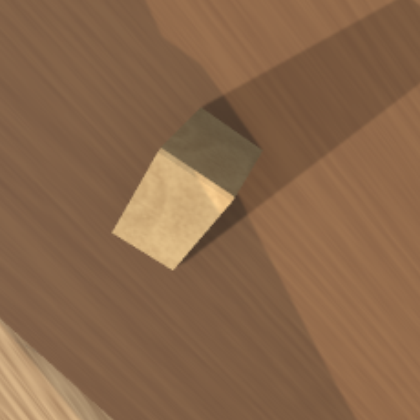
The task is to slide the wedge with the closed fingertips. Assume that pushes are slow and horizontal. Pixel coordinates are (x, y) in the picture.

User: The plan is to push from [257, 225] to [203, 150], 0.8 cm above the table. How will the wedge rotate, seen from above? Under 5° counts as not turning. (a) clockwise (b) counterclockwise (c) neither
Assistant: b
